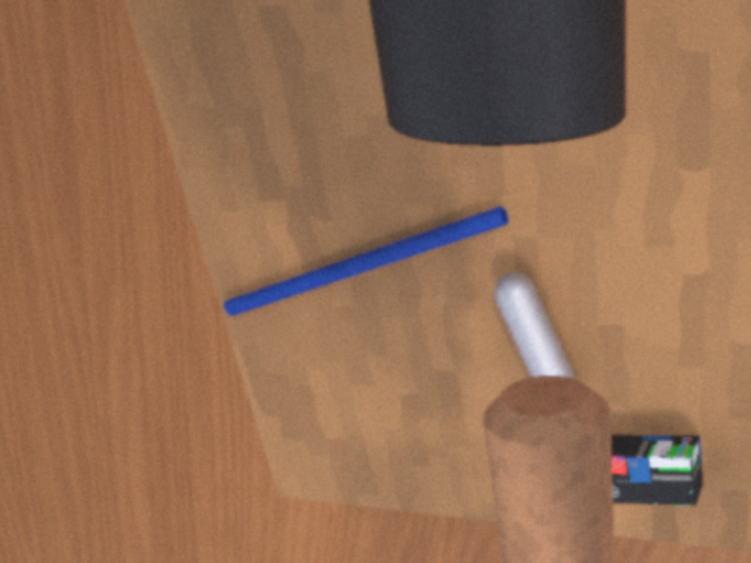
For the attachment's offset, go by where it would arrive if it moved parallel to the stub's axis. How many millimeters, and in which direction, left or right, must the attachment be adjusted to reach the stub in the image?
1.1 mm, right
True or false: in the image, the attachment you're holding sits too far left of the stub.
True
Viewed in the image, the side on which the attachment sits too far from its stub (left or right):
Left
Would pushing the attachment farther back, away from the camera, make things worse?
Yes
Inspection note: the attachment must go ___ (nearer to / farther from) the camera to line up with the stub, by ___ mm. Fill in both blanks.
Nearer to, 4.3 mm
